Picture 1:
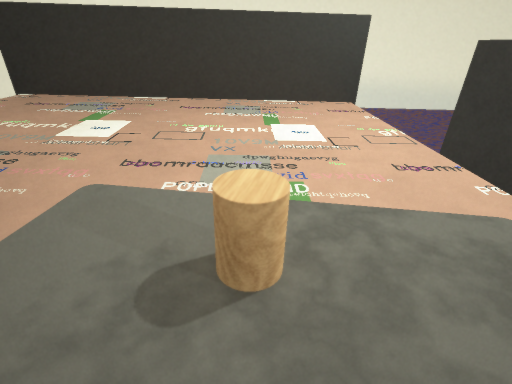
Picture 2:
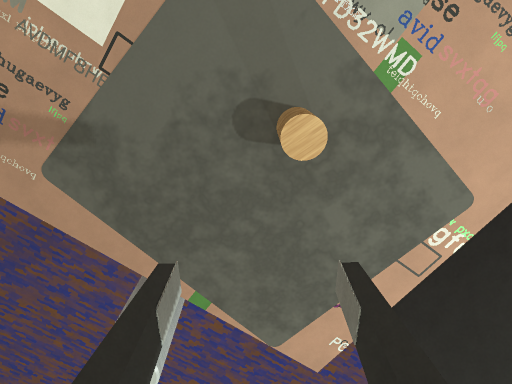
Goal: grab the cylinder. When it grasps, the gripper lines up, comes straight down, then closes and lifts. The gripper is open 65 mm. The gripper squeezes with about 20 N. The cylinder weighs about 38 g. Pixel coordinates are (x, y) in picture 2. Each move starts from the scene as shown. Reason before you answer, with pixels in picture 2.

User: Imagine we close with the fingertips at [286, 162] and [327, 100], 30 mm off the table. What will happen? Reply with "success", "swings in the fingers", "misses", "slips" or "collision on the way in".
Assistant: Way in: clear.
The fingers overlap it by 23 mm from their tips.
Width at the pads: 38 mm
Once gripped, the pads press on it head-on.
Weight: about 38 g
Center of mass: [299, 132], 5 mm horizontally from the middle of where it's gripped
The pads can hold that.
Answer: success

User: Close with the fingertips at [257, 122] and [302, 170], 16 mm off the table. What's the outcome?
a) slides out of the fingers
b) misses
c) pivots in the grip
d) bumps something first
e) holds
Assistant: Way in: clear.
The fingers overlap it by 38 mm from their tips.
They meet a corner or a slope.
That's too steep for friction to hold.
Answer: a

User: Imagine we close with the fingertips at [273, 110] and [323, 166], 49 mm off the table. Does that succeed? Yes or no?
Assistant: Way in: clear.
The fingers overlap it by 5 mm from their tips.
Width at the pads: 38 mm
Once gripped, the pads press on it head-on.
Weight: about 38 g
Center of mass: [299, 132], 3 mm horizontally from the middle of where it's gripped
The pads can hold that.
Answer: Yes

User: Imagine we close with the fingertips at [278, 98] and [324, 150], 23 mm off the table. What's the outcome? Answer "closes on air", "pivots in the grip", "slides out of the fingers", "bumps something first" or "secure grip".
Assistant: Way in: clear.
The fingers overlap it by 31 mm from their tips.
Width at the pads: 38 mm
Once gripped, the pads press on it head-on.
Weight: about 38 g
Center of mass: [299, 132], 6 mm horizontally from the middle of where it's gripped
The pads can hold that.
Answer: secure grip

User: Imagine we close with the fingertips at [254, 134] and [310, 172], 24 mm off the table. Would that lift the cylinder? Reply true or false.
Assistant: Way in: clear.
The fingers overlap it by 30 mm from their tips.
They meet a corner or a slope.
That's too steep for friction to hold.
Answer: false

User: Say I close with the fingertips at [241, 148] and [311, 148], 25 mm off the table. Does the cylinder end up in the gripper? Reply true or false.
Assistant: Way in: a finger hits the cylinder at [317, 155].
Answer: false
